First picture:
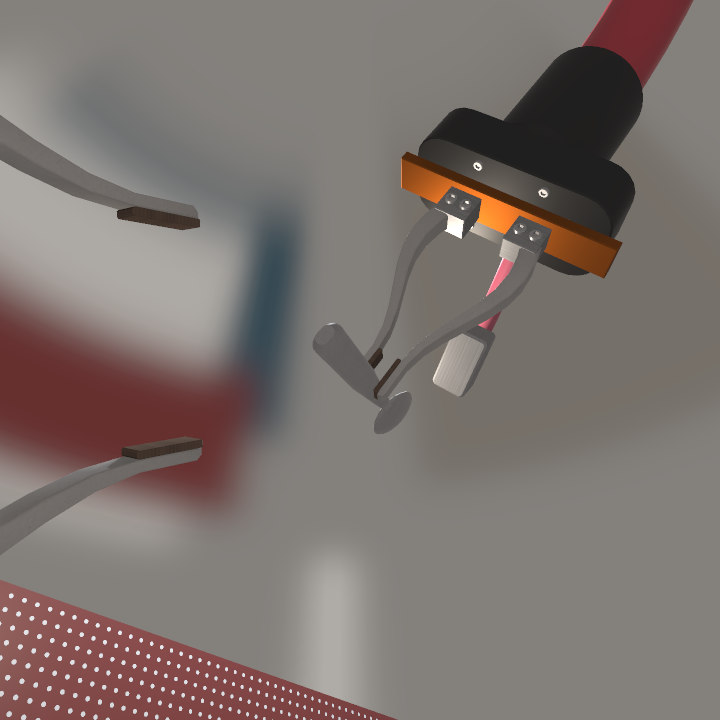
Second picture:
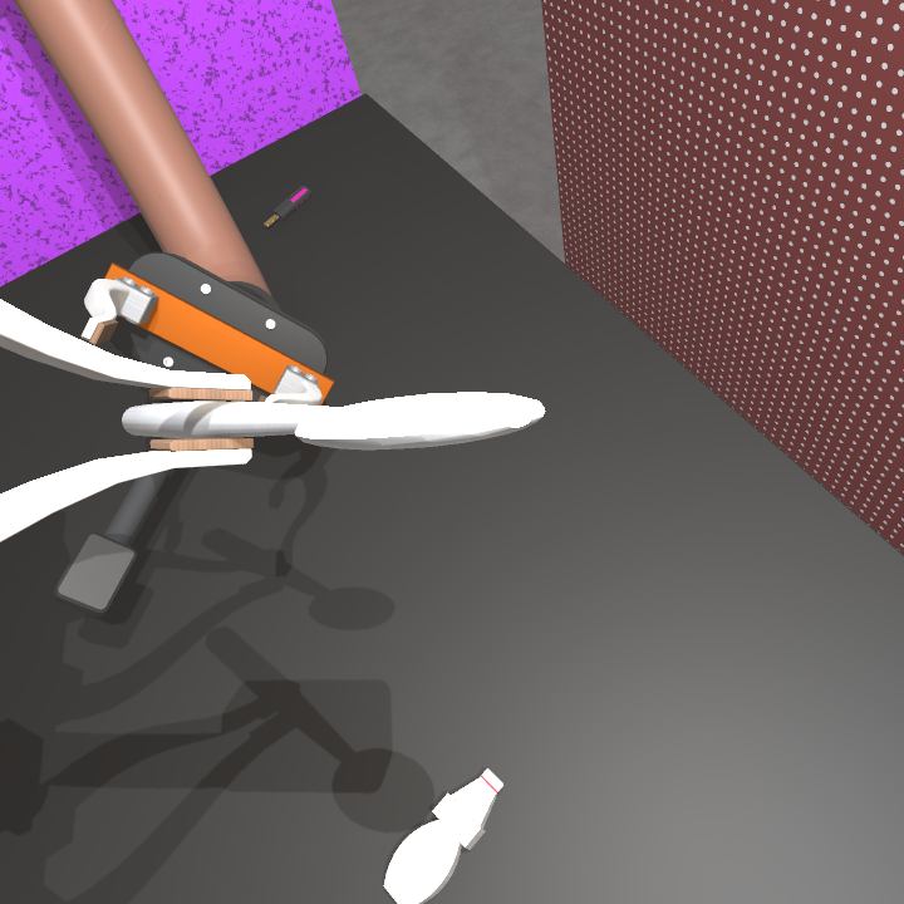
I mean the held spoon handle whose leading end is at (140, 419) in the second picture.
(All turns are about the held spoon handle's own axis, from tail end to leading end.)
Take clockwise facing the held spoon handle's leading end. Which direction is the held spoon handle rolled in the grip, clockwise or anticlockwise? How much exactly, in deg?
Clockwise, 10°
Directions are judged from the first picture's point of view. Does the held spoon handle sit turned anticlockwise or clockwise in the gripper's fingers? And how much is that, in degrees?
Clockwise, 10°
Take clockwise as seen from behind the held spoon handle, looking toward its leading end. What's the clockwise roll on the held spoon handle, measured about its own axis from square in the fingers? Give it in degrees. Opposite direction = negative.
-10
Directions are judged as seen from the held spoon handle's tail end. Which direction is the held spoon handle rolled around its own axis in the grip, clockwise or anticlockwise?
Anticlockwise
